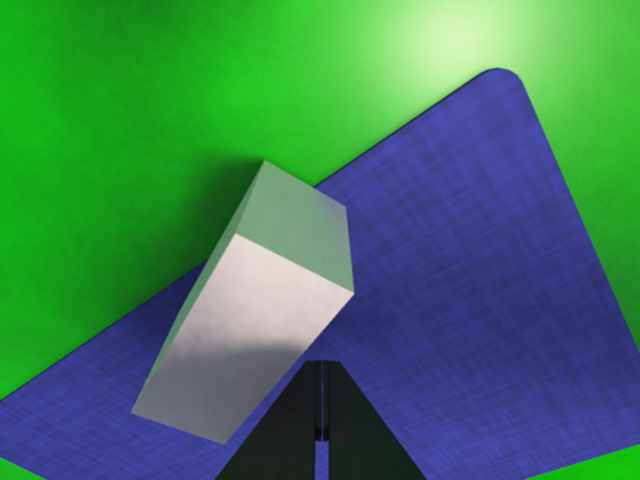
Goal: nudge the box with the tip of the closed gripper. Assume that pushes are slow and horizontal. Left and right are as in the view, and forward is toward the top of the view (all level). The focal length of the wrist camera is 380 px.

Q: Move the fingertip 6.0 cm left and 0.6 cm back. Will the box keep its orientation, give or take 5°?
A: No

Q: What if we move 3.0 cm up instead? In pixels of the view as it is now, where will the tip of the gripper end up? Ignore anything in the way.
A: (321, 449)

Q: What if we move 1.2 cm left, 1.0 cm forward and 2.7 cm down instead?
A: (292, 295)
